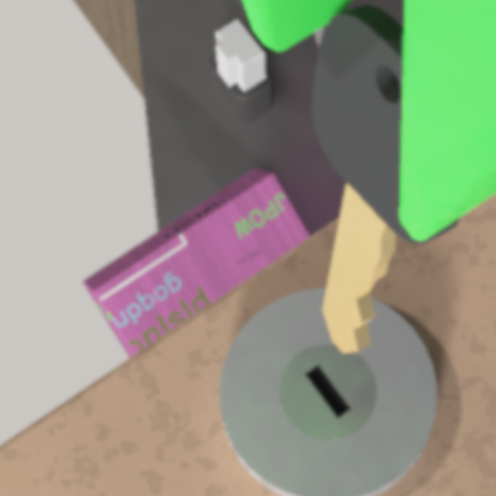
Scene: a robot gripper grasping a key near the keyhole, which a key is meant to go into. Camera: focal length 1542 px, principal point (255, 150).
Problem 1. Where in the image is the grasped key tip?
(344, 343)
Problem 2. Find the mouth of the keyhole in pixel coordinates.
(327, 391)
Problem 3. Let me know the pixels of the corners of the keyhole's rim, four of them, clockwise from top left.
(304, 374), (318, 364), (351, 409), (337, 419)
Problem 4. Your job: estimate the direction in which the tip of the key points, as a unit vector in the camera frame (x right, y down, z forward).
[-0.09, 0.69, 0.72]
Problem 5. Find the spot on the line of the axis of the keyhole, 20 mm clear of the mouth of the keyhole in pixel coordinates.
(329, 348)
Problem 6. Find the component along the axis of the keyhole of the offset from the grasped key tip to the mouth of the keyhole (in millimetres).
30
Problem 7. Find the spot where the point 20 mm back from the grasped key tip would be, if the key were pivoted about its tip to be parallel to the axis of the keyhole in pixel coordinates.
(348, 287)
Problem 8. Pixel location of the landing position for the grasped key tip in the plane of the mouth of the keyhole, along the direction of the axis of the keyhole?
(339, 407)
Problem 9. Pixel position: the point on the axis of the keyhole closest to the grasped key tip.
(331, 325)
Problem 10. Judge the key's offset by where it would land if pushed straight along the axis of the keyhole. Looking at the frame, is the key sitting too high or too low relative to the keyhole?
Too low
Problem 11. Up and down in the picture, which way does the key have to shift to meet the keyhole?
Up
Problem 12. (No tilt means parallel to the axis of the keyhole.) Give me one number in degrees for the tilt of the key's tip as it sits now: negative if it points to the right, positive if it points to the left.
+7°
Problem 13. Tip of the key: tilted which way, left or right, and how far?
7° to the left
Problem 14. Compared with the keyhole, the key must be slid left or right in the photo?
Left
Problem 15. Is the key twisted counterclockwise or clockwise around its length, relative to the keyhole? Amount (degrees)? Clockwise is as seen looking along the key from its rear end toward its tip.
1° clockwise
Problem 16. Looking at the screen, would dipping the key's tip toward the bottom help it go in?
No
